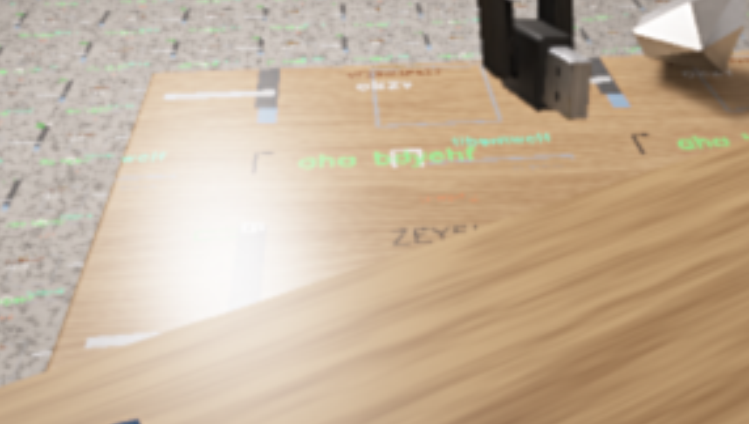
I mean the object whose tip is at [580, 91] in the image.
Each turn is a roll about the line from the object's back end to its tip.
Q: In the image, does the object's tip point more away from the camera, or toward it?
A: toward
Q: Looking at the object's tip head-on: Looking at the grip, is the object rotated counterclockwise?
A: no
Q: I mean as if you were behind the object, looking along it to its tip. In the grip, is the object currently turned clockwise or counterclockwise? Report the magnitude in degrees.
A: counterclockwise, 8.3°
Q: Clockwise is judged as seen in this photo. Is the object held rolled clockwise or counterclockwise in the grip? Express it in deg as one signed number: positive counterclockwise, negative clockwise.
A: -8.3
